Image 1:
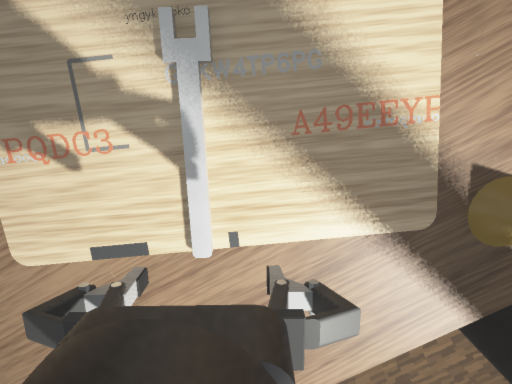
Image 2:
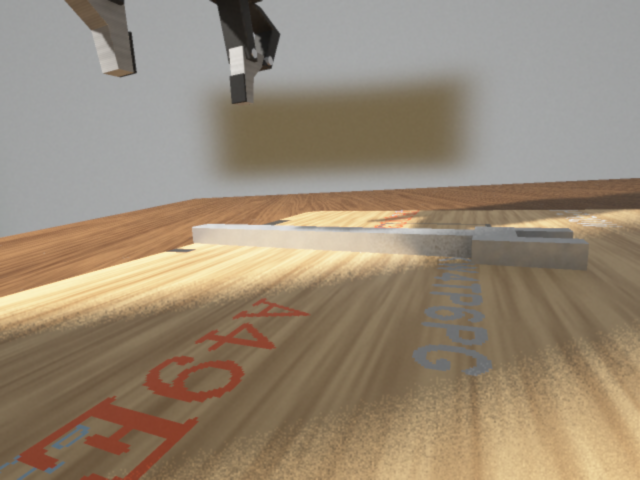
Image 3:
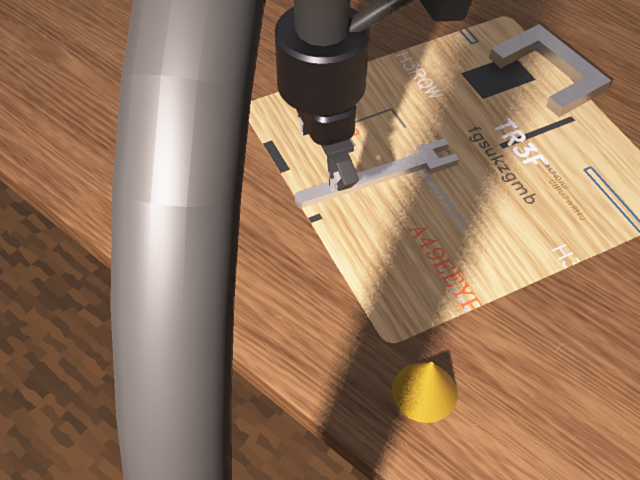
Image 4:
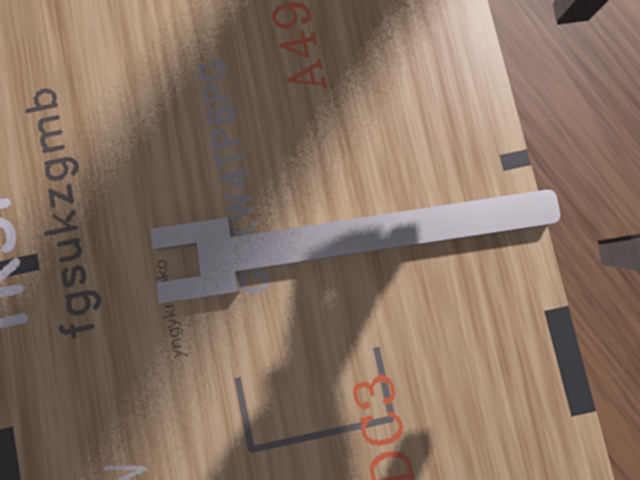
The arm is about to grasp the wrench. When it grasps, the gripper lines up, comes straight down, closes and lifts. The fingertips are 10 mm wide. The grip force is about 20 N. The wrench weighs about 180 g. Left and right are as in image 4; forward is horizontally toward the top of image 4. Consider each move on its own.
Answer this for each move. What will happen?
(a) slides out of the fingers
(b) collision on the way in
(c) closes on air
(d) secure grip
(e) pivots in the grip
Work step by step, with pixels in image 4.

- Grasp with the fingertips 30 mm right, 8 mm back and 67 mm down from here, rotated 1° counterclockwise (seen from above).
Open fingertips: [560, 127] and [589, 274]
Their height above the table: 6 mm
Way in: clear.
Between the pads: nothing. They close 4 mm to the side of it.
Answer: c

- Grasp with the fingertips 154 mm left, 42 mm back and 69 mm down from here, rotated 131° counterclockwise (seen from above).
Open fingertips: [90, 337] and [193, 223]
Their height above the table: 4 mm
Way in: a finger hits the wrench at [194, 224].
Answer: b

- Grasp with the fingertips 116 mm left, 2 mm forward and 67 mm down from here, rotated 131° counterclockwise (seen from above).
Open fingertips: [183, 232] and [283, 122]
Their height above the table: 5 mm
Way in: a finger hits the wrench at [188, 239].
Answer: b

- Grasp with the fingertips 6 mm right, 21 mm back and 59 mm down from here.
Open fingertips: [515, 149] and [542, 304]
Their height above the table: 14 mm
Way in: clear.
Between the pads: nothing. They close 6 mm short of it.
Answer: c

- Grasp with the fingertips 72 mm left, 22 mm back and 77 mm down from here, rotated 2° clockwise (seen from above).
Open fingertips: [328, 163] and [341, 305]
Their height above the table: -5 mm
Way in: a finger hits the table at [318, 161].
Answer: b
